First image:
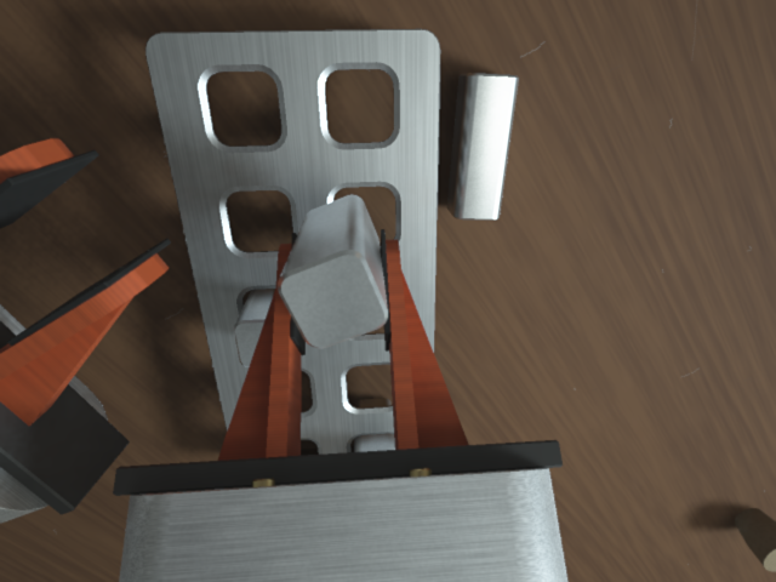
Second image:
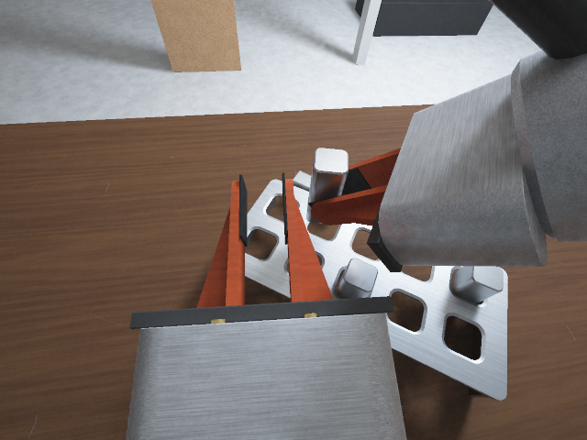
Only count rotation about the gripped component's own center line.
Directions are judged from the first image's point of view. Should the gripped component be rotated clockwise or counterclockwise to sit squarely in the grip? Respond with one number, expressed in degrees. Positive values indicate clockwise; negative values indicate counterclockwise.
20
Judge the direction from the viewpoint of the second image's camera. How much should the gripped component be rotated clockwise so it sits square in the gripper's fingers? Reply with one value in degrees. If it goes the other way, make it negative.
20
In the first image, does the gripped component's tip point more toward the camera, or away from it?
Away
